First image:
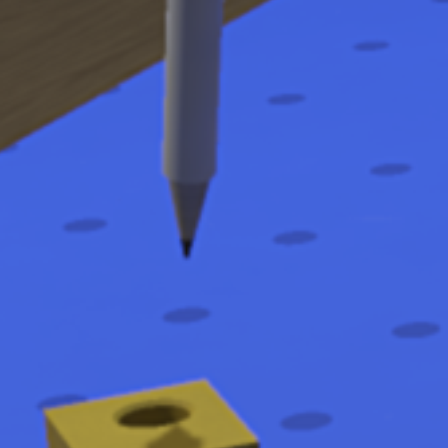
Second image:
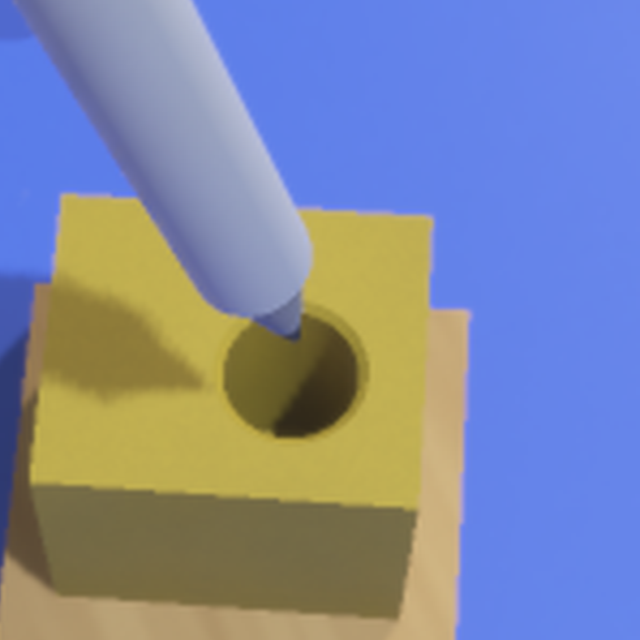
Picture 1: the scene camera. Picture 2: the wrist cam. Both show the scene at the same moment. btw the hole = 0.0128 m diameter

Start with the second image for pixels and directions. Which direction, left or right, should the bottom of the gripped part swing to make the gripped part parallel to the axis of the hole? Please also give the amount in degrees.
12° left
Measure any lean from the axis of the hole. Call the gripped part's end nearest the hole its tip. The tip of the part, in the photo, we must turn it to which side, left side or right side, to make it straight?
left
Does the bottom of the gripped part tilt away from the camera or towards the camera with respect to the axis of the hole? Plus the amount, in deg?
3° away
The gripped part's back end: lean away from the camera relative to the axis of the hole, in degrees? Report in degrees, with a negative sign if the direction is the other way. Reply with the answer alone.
-3
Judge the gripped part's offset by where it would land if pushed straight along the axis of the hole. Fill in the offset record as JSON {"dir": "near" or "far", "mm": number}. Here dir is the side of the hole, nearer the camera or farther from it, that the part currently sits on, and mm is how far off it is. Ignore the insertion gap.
{"dir": "near", "mm": 8.4}
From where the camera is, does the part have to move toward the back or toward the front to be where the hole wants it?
back
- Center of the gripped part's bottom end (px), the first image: [186, 257]
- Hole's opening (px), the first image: [154, 413]
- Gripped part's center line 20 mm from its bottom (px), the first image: [189, 157]
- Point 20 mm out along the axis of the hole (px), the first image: [143, 307]
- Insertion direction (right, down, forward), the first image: [0.02, 0.97, 0.26]
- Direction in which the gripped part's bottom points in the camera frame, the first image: [-0.13, 0.91, 0.40]
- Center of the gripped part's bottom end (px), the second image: [294, 336]
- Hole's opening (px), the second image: [290, 371]
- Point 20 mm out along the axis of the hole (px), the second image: [293, 282]
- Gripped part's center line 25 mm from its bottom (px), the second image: [228, 219]
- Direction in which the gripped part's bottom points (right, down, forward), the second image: [0.24, 0.34, 0.91]
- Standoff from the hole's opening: 27.8 mm
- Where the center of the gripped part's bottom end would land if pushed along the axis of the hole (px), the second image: [290, 456]
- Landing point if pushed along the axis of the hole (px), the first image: [199, 403]
